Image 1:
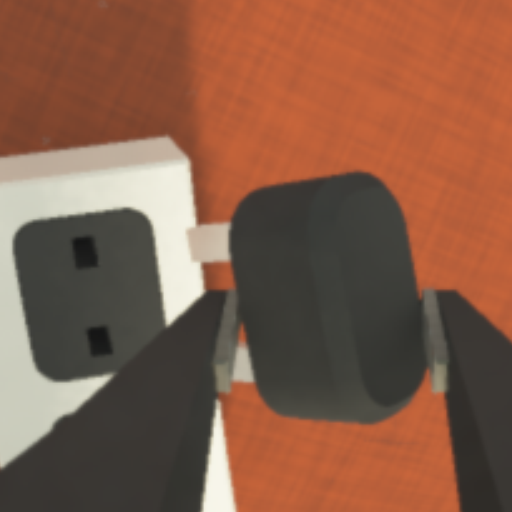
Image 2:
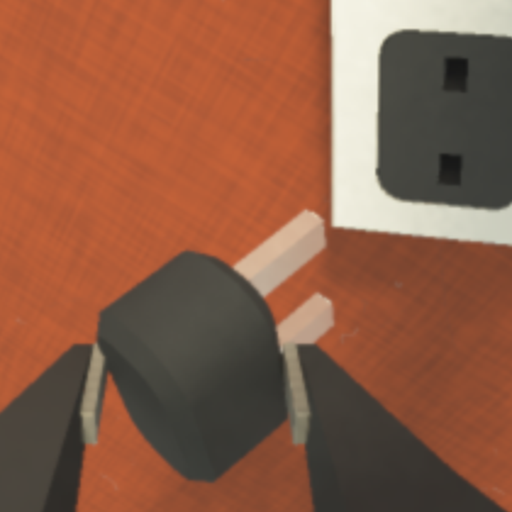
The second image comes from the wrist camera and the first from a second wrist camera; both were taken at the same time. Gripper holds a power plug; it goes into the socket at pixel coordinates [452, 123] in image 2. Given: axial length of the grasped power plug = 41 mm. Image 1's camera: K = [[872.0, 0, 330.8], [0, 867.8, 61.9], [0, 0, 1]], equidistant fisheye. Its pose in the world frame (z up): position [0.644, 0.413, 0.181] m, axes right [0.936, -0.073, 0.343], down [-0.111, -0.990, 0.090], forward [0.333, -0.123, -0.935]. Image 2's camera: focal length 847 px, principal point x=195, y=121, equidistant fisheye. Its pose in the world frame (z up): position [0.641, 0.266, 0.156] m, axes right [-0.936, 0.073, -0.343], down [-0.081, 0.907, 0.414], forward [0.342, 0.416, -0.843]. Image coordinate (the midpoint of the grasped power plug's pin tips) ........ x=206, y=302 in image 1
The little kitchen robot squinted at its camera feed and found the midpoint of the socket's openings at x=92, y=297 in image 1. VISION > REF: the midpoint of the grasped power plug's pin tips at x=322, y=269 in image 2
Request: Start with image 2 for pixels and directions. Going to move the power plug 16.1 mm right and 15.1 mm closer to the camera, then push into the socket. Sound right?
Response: Not yet. Swing the power plug's back end 27 degrees right and 22 degrees closer to the camera, pivoting on its leading end. Turn it 3 degrees counterclockwise, as seen from its back end. Then make that move, and guide it straight in.
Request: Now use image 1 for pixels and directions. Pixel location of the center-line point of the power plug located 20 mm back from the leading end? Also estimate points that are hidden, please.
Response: x=284, y=301
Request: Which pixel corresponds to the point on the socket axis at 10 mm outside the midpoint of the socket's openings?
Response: x=96, y=313
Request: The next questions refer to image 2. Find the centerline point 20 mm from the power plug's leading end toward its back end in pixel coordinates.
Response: x=240, y=337
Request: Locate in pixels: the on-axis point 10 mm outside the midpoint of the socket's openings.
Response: x=448, y=144
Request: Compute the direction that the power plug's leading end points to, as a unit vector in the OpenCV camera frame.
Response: [0.75, -0.50, 0.42]
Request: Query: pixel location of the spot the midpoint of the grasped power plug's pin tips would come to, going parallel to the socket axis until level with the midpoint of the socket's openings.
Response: x=363, y=163
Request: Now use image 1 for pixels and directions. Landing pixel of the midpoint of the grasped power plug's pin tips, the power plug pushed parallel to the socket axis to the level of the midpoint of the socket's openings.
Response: x=167, y=239
